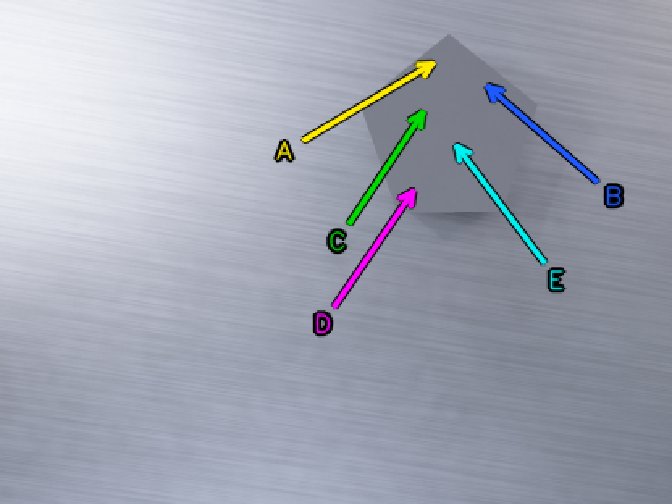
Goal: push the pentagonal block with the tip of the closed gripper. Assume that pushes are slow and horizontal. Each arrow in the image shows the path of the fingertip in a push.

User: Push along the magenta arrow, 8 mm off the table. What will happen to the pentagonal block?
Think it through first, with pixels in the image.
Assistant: The push goes from [335, 305] to [412, 191].
In the image, it goes mostly up.
The center of mass is at [448, 137].
The push's line passes through the center of mass.
Pushing up, through the center of mass, slides it with almost no turn.
Answer: It slides along with almost no turn.
